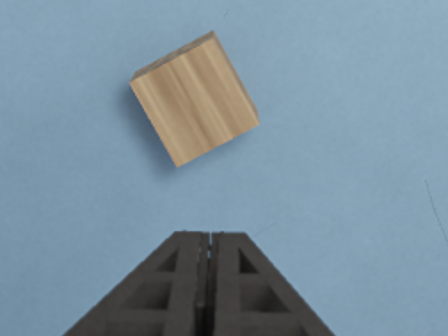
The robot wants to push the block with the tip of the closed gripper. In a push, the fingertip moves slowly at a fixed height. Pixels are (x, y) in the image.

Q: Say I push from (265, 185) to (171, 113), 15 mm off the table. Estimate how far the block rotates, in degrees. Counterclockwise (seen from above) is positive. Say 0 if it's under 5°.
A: -32
